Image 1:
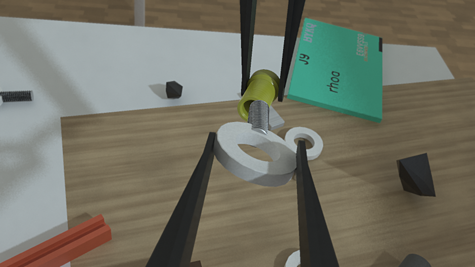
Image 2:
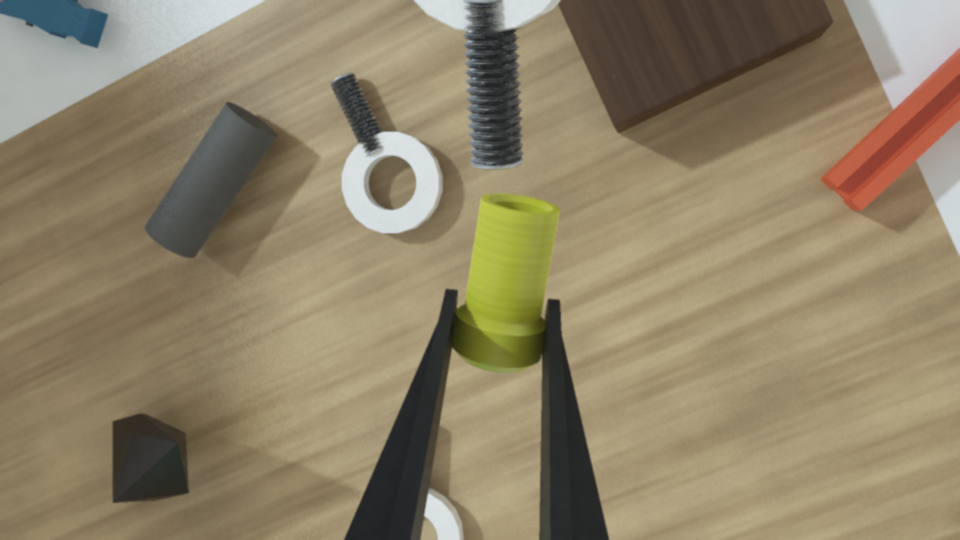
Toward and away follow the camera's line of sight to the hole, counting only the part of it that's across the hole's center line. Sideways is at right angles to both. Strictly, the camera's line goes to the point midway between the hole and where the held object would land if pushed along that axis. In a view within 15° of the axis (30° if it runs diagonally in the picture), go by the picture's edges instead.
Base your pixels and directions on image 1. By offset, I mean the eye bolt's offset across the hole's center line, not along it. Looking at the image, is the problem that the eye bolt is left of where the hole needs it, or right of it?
It's right of it.

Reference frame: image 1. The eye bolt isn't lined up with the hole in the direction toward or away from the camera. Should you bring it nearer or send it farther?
Farther

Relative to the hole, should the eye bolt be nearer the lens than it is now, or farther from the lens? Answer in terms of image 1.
Farther

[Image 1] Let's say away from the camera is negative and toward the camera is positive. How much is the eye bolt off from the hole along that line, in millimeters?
+8.2 mm

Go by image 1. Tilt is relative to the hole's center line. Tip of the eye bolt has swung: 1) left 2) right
1

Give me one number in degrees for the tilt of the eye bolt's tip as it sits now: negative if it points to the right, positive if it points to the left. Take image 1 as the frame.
+9.1°

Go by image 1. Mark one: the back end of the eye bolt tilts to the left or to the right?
right

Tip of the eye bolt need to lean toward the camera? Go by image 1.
Yes
